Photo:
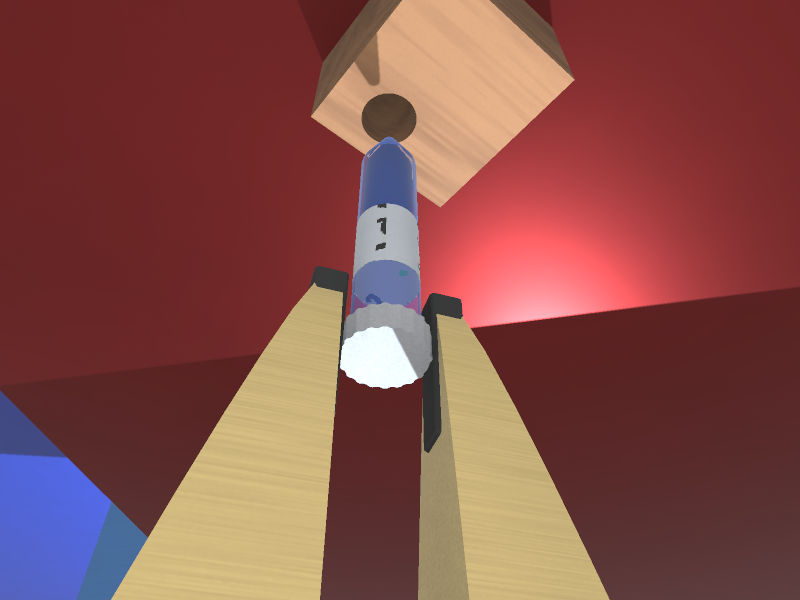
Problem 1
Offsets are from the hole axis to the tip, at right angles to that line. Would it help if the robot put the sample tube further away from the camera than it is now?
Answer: No
